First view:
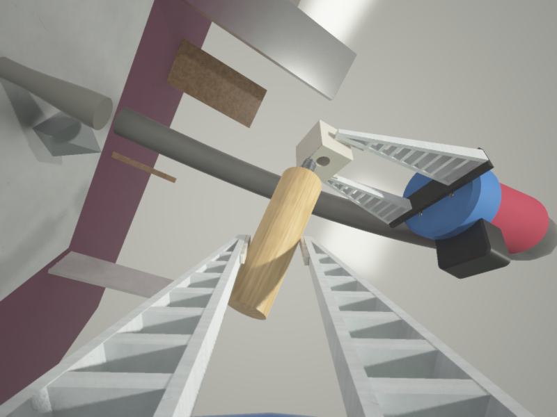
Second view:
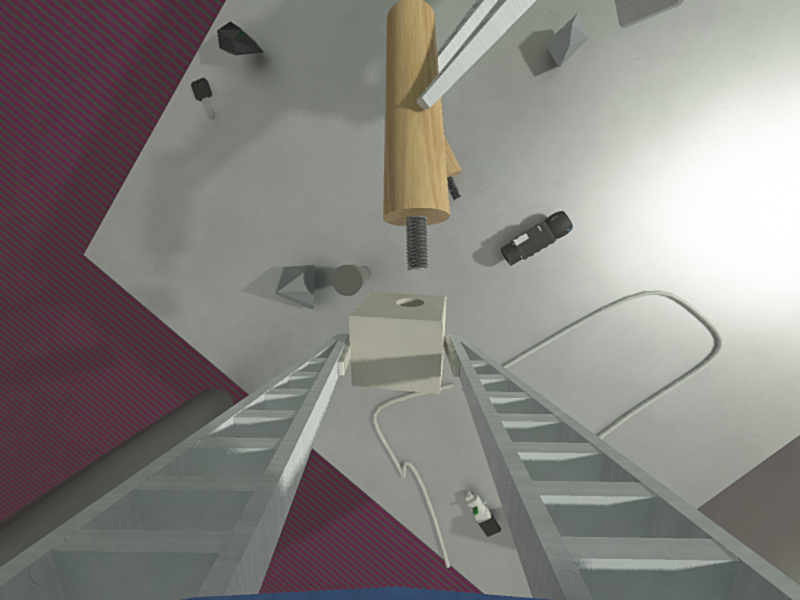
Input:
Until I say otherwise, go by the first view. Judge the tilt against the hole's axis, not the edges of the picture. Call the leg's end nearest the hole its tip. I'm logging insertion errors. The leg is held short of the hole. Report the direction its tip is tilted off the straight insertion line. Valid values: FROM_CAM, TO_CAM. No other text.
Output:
FROM_CAM

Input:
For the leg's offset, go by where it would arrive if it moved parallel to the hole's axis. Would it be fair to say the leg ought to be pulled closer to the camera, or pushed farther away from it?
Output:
pushed

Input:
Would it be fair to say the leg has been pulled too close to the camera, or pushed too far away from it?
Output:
pulled

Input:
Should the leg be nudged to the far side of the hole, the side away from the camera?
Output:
Yes

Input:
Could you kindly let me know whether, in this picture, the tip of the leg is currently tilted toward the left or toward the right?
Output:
The tip is tilted toward the right.

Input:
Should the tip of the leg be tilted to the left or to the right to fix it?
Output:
The tip should be tilted to the left.

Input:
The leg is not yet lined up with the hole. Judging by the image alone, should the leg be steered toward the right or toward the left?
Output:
Toward the right

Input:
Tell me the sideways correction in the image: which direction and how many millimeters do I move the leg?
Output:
Right, 9.9 mm

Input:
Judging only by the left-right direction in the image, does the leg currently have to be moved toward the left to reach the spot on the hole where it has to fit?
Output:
No
